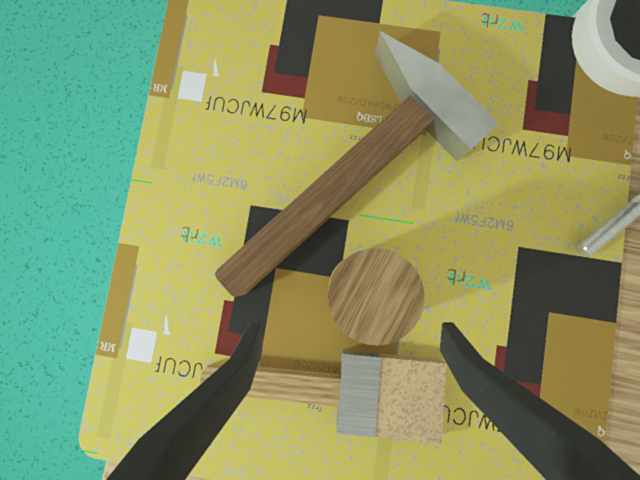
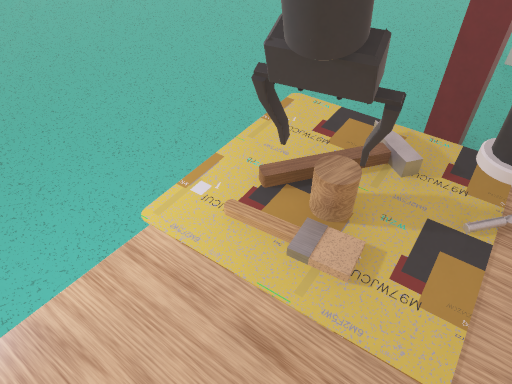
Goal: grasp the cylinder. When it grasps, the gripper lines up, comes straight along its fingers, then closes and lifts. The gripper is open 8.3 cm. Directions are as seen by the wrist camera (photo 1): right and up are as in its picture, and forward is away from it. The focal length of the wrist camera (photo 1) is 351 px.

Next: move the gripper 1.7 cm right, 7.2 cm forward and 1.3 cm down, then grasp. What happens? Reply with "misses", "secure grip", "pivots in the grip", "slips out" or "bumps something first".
slips out
